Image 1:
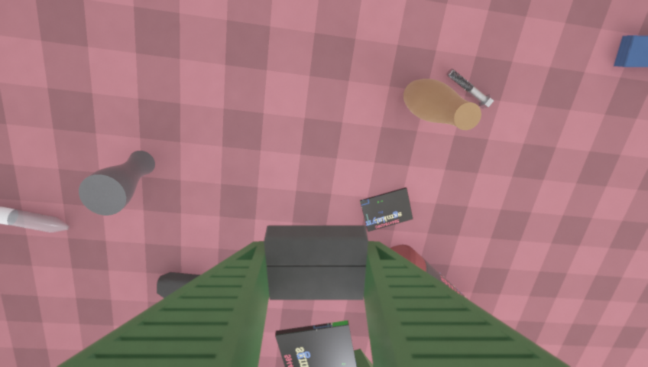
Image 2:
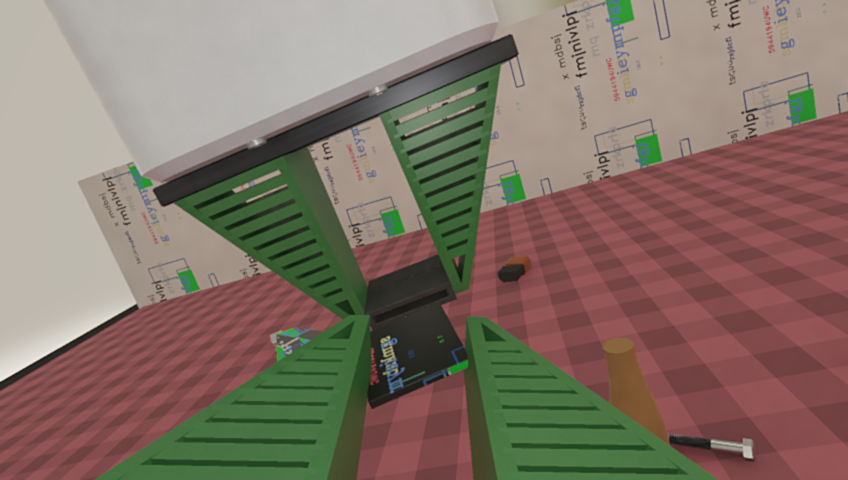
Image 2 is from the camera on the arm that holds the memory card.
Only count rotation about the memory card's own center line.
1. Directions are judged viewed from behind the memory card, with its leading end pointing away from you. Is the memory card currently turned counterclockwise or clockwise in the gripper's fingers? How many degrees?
counterclockwise, 21 deg
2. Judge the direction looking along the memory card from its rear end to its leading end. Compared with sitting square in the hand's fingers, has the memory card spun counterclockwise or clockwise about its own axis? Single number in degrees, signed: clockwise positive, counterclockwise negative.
-21
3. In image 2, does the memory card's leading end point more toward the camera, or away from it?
away
